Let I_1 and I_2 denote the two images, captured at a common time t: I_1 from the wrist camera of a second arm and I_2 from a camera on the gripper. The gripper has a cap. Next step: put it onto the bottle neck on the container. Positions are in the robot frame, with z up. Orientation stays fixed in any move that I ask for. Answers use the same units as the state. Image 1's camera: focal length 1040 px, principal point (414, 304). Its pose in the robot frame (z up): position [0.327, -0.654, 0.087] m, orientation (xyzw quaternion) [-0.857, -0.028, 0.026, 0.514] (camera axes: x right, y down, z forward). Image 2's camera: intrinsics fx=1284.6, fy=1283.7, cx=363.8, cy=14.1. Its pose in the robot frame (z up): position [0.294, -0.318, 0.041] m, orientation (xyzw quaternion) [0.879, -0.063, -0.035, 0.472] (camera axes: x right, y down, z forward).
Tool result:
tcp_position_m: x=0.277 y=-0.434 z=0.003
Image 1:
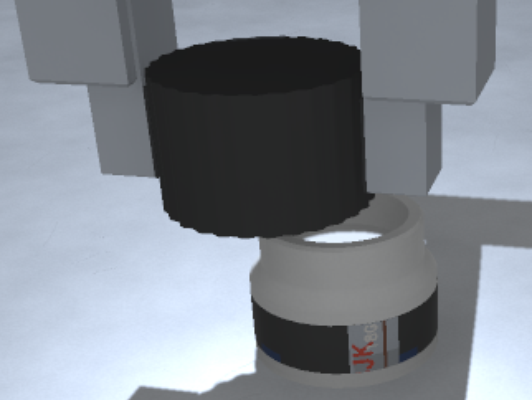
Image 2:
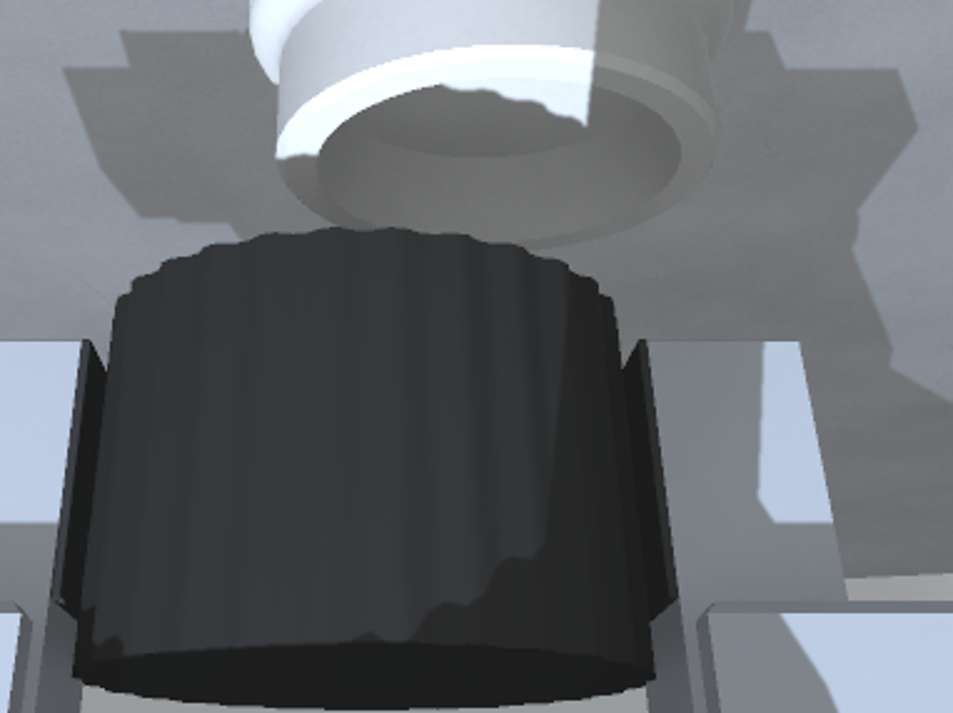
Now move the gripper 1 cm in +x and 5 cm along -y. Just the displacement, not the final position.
x=0.010 y=-0.050 z=0.000

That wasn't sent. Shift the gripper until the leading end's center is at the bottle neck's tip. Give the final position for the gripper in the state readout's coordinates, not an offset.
x=0.291 y=-0.421 z=-0.007
